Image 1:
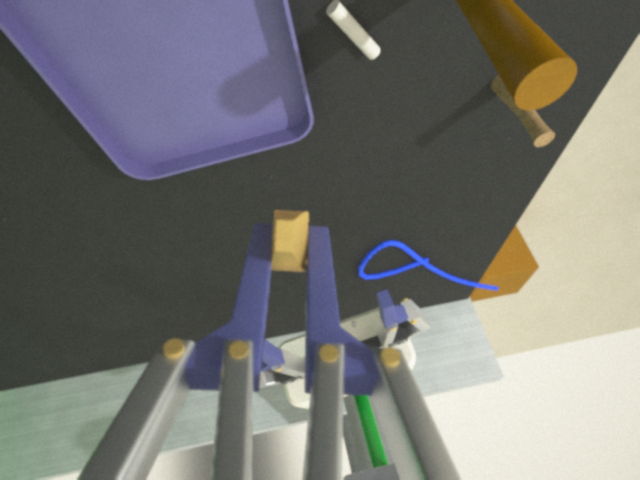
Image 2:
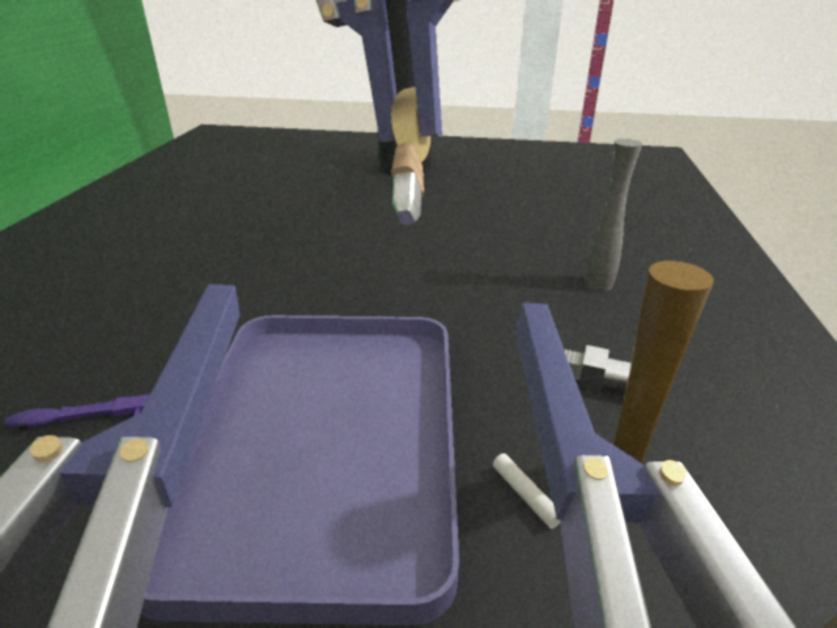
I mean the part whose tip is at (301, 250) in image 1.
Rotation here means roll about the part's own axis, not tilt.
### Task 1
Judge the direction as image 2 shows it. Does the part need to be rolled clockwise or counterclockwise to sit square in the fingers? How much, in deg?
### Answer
0.0°
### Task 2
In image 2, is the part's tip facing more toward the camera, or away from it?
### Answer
Toward
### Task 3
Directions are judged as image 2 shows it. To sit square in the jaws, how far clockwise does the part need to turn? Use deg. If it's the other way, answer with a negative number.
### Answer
0.0
